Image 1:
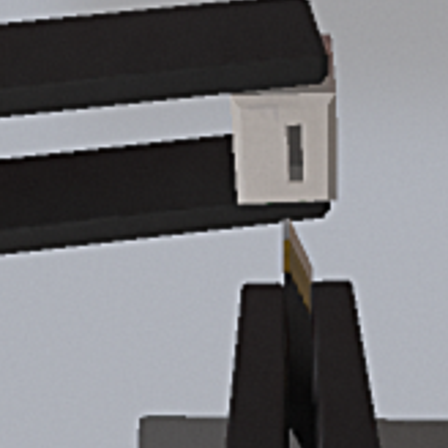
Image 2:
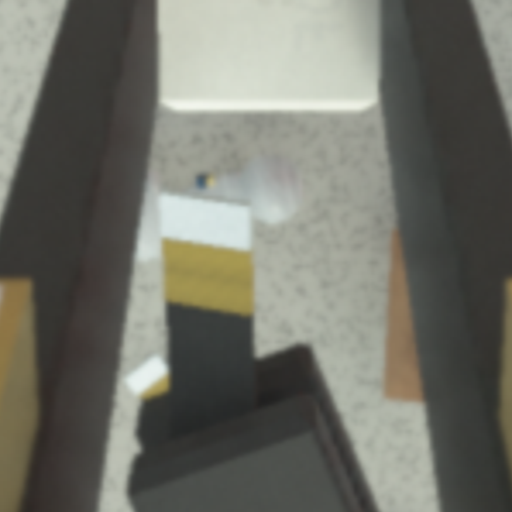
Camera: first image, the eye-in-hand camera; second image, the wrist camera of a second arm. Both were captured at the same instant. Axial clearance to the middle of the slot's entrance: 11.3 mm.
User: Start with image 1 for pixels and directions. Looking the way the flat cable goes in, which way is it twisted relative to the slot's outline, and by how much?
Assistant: Counterclockwise, 19°
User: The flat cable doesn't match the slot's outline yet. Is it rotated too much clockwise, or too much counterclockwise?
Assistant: It's rotated too much counterclockwise.
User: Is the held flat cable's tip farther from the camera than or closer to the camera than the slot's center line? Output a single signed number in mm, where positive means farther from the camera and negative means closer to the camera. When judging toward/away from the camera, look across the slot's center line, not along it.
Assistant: 6
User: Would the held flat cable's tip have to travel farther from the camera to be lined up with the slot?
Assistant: No
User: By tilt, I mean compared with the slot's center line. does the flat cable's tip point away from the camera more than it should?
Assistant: yes
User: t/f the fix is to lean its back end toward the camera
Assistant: false
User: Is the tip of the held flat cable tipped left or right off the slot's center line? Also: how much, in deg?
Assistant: 1 deg right
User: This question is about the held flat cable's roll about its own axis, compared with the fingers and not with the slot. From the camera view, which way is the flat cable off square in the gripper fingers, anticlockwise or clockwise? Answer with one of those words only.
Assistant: anticlockwise
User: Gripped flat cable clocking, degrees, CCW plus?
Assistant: +19°
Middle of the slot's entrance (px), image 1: (295, 155)
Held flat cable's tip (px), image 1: (297, 243)
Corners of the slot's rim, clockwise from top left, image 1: (288, 126), (301, 126), (303, 182), (290, 183)
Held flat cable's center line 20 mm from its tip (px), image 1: (299, 357)
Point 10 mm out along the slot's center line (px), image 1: (297, 202)
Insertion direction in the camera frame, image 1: [0.00, -0.59, 0.81]
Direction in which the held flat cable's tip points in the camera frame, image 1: [0.02, -0.57, 0.82]
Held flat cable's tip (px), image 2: (205, 197)
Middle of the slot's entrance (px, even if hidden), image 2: (269, 74)
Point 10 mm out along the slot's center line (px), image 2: (269, 183)
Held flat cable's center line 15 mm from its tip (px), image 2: (210, 357)
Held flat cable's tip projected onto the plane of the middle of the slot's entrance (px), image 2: (204, 75)
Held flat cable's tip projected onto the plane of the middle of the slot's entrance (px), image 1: (295, 189)
